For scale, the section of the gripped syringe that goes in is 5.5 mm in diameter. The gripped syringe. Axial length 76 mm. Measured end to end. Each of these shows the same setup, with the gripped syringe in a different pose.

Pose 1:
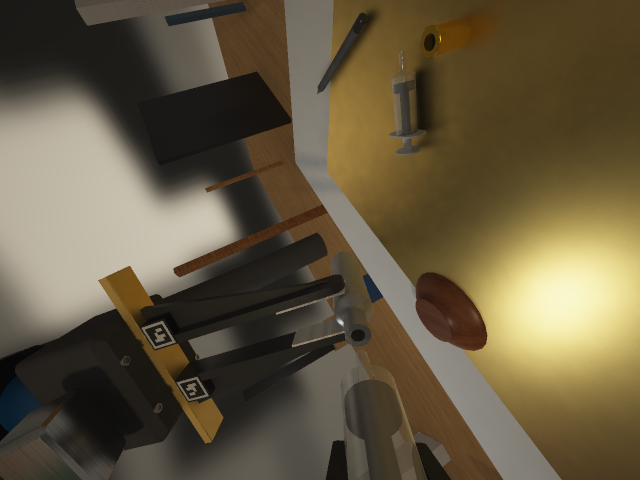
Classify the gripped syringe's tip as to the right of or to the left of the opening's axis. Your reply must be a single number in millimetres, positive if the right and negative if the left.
-0.2
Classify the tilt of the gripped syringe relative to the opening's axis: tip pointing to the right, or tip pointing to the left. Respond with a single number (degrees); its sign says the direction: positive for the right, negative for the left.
0
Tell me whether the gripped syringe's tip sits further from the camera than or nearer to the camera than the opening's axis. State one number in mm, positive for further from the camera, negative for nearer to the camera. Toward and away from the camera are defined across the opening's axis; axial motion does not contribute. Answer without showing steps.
0.1
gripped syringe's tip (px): [361, 354]
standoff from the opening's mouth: 11.9 mm

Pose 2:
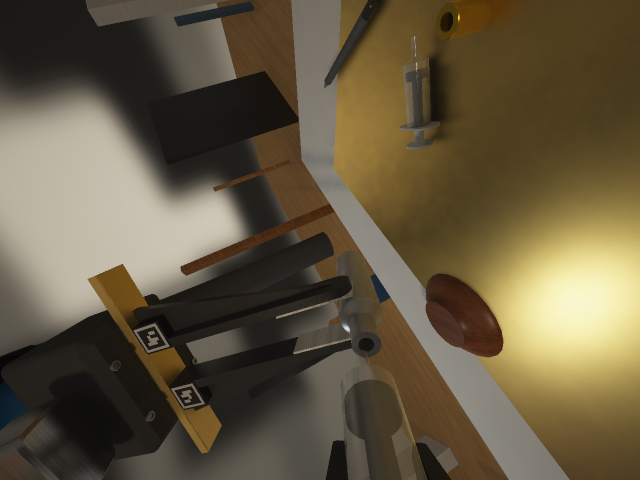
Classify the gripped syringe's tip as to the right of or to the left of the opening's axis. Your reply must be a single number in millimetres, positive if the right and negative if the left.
-2.5
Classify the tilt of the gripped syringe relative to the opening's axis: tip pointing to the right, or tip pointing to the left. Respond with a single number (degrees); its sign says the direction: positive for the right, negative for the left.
-2
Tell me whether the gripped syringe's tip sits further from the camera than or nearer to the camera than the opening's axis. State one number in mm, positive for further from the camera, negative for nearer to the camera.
4.0
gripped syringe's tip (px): [361, 354]
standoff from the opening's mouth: 0.2 mm
